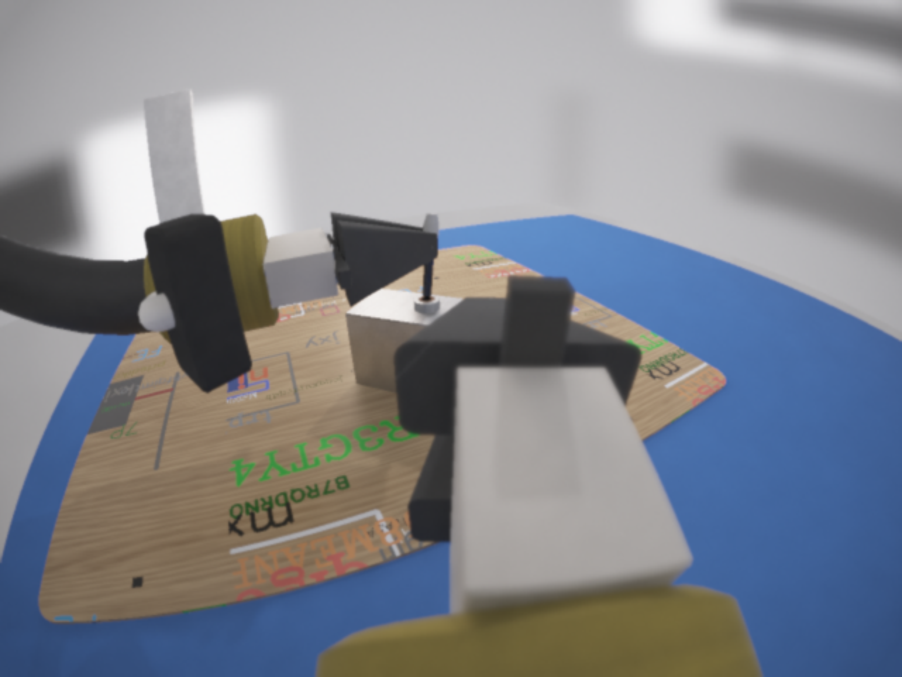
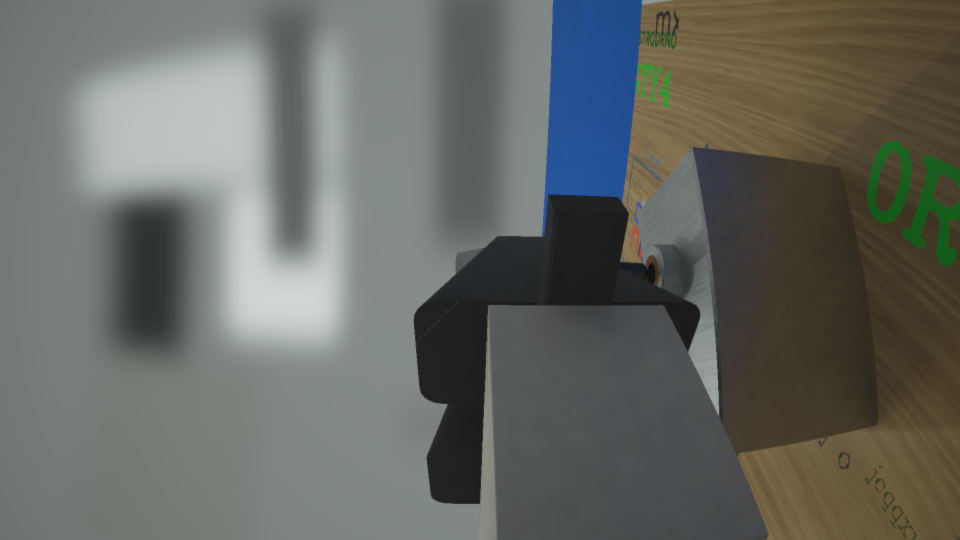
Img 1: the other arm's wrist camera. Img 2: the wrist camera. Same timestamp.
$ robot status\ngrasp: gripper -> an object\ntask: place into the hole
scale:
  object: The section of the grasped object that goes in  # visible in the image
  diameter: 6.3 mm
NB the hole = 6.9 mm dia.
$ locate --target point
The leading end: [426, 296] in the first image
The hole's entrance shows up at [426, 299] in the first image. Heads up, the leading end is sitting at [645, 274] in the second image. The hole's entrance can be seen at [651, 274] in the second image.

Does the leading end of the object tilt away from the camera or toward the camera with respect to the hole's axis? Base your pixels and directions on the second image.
toward
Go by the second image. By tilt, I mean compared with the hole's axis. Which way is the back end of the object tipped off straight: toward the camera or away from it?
The back end is tipped away from the camera.
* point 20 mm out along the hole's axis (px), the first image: [425, 269]
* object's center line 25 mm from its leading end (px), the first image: [429, 258]
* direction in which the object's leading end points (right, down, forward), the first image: [-0.08, 0.90, 0.42]
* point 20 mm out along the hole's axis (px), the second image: [584, 273]
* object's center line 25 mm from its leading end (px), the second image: [559, 269]
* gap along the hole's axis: 0.2 cm
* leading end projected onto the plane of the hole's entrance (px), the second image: [650, 274]
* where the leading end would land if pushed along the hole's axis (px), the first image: [426, 298]
